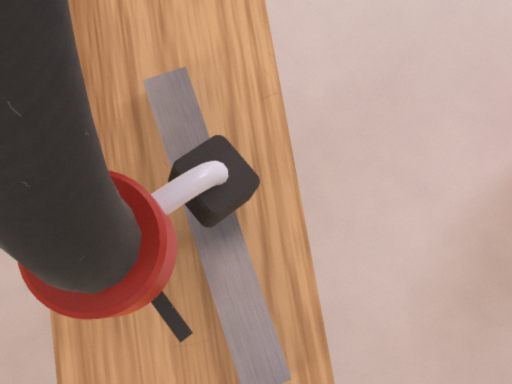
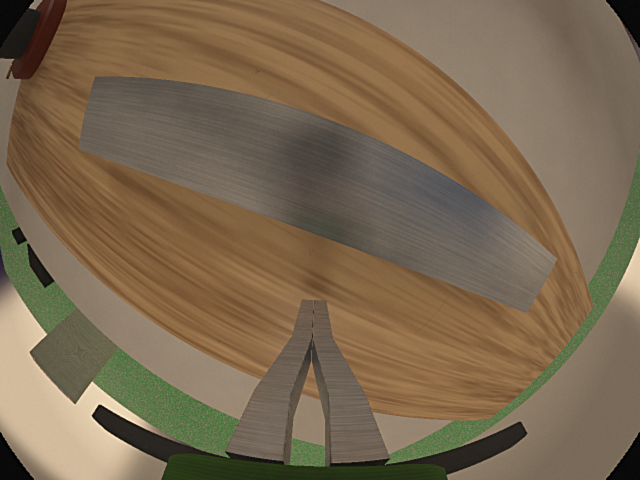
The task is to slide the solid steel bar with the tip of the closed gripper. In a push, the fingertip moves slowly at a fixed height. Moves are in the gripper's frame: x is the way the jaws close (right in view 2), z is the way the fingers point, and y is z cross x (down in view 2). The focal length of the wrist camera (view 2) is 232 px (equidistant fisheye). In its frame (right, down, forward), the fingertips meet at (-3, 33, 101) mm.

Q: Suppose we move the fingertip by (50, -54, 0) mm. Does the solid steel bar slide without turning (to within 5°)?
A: No.

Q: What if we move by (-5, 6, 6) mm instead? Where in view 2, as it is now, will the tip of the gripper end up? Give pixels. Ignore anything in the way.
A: (302, 313)

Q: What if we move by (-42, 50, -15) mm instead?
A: (234, 389)

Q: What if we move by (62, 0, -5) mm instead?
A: (441, 316)

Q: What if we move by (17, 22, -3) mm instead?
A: (346, 350)
